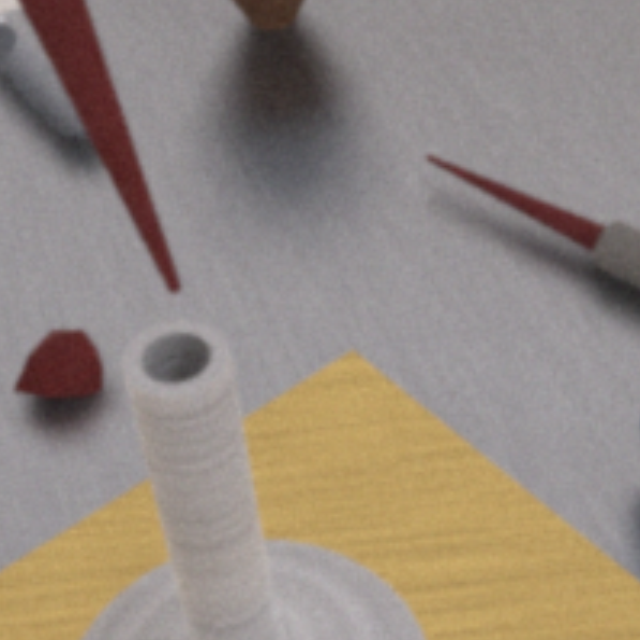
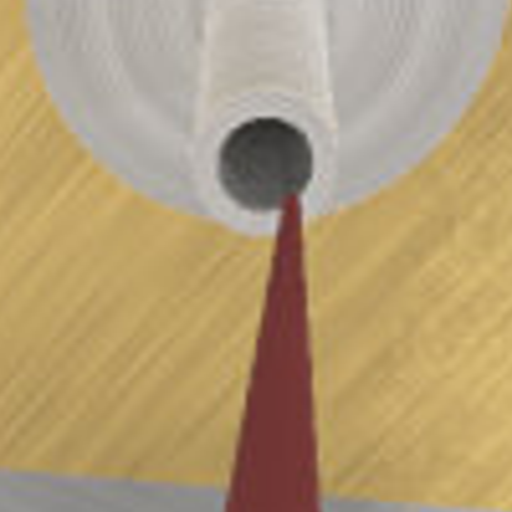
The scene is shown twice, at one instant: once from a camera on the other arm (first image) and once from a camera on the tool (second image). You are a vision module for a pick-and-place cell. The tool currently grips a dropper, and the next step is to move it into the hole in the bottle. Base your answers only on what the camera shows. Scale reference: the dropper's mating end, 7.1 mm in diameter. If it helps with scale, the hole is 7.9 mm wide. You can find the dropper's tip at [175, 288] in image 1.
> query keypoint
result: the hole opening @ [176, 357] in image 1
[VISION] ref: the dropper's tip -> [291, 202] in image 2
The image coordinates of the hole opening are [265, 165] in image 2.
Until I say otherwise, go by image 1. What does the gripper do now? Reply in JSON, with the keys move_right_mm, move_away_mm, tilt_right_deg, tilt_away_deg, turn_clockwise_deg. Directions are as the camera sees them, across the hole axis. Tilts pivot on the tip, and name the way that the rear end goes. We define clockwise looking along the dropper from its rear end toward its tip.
{"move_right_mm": -1.4, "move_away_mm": 1.5, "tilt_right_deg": 8, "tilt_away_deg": 3, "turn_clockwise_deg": 0}
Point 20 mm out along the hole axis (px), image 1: [146, 219]
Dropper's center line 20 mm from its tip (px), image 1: [116, 149]
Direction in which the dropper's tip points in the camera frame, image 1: [0.14, 0.63, 0.76]
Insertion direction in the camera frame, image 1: [0.01, 0.70, 0.71]
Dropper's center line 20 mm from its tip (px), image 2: [283, 331]
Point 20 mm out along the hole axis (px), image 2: [265, 244]
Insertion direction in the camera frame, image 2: [0.11, -0.52, 0.85]
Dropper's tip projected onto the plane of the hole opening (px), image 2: [289, 159]
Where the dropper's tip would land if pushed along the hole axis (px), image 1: [190, 364]
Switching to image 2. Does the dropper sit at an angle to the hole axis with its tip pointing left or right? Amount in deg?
2° right
